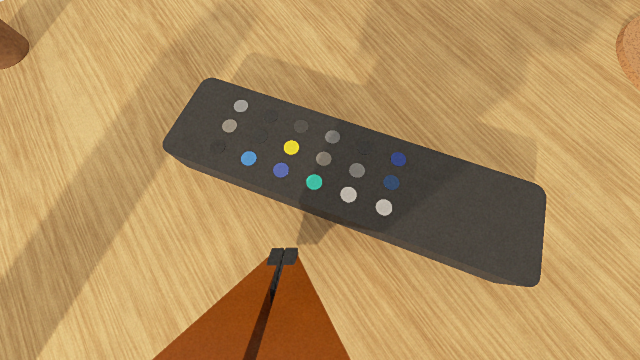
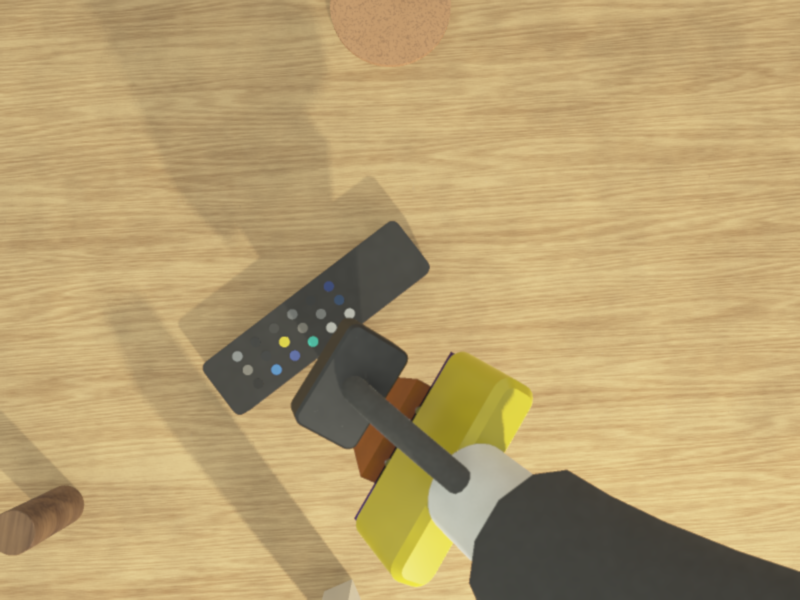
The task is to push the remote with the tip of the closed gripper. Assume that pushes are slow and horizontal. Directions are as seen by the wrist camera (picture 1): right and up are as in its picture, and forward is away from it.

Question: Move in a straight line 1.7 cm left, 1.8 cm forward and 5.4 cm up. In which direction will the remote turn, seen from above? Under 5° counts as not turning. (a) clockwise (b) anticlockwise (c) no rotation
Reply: a
